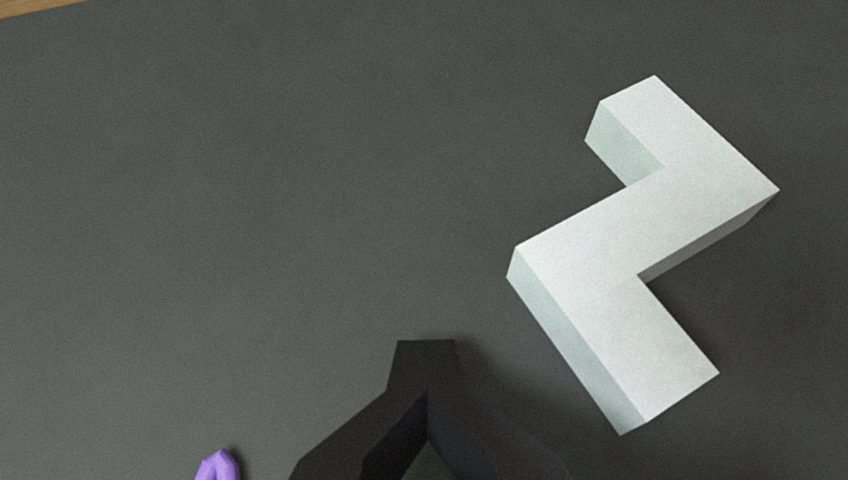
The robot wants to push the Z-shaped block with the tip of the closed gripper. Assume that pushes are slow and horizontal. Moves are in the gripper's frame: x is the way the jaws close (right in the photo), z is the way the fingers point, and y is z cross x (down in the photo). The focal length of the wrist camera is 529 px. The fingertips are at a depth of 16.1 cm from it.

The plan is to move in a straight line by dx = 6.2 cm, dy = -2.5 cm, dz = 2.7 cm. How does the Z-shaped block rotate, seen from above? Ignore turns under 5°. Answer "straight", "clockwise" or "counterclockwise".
straight

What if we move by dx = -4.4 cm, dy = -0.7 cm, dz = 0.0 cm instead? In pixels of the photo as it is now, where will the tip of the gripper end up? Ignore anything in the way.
(280, 345)
